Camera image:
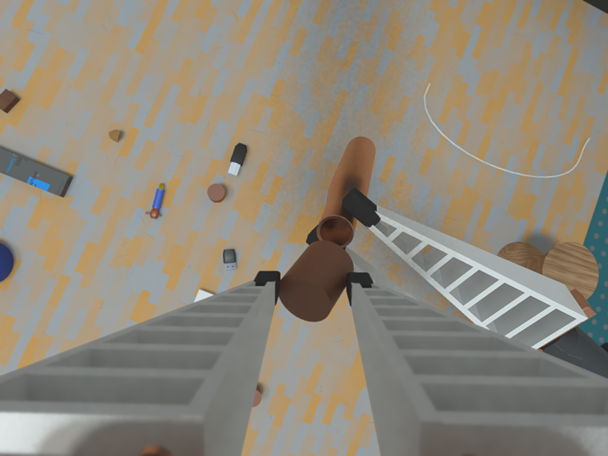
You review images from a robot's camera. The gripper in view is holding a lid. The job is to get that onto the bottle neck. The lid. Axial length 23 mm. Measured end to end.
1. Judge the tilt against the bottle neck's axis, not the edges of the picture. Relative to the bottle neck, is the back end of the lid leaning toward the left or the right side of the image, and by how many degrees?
Toward the left side, 13 degrees
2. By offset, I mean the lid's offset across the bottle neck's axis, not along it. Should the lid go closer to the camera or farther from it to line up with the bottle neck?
Closer
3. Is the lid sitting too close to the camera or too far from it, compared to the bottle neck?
Too far
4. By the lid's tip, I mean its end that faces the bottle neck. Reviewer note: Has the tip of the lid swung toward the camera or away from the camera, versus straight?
The tip has swung 11° toward the camera.
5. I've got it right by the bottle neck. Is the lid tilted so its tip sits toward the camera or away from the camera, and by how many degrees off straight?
Tip toward the camera, 11°
